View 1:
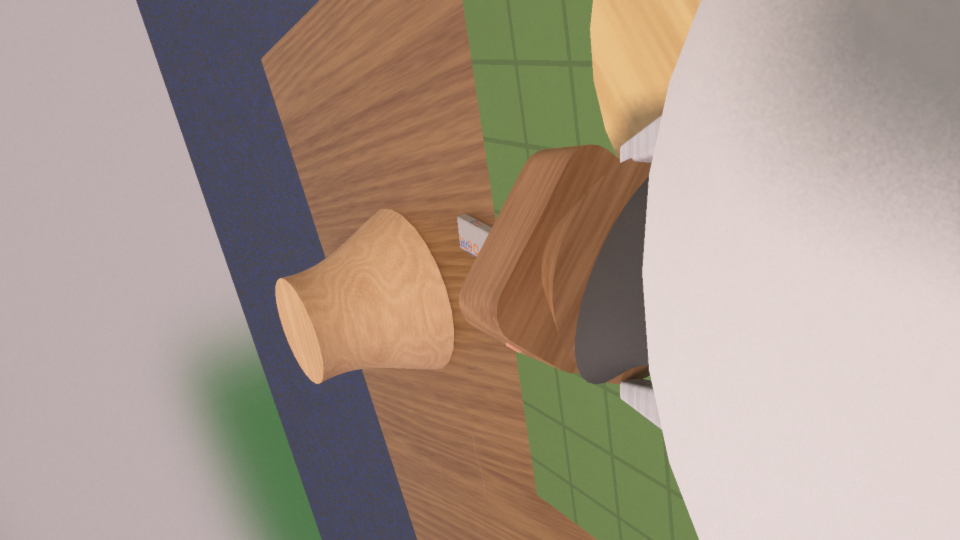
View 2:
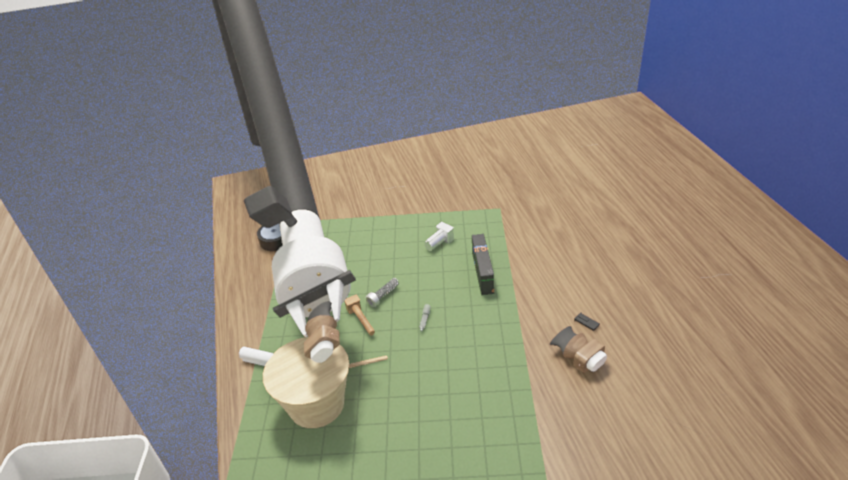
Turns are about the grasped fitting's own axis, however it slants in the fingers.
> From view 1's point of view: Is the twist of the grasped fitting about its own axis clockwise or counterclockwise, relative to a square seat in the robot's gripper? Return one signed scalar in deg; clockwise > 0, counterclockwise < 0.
28

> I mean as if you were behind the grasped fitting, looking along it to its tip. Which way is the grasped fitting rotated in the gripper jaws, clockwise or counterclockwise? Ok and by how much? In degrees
clockwise, 28°

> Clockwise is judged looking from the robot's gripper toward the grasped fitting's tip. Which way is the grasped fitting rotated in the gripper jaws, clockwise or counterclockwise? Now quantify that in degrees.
clockwise, 28°

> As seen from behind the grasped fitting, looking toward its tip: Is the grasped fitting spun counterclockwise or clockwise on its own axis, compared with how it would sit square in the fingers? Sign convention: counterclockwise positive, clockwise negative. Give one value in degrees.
-28

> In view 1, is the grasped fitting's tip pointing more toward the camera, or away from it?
away
